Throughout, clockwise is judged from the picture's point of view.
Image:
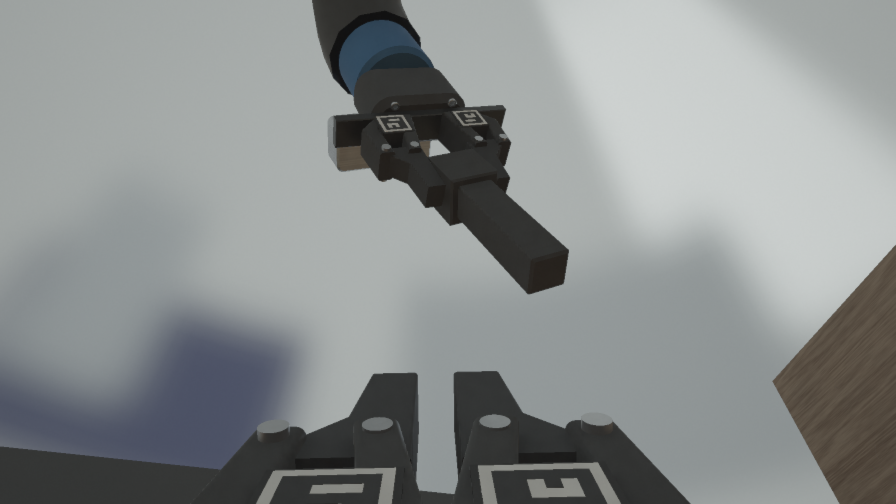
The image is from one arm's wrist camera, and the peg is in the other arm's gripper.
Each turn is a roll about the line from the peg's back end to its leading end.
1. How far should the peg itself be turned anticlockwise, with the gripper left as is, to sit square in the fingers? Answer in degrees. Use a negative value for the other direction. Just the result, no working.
-5
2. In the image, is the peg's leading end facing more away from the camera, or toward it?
Toward
